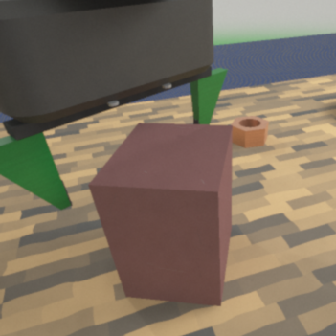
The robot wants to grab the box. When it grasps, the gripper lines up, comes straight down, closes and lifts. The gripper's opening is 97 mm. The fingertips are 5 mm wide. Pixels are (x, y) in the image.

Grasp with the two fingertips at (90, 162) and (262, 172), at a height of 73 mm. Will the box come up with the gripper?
Yes
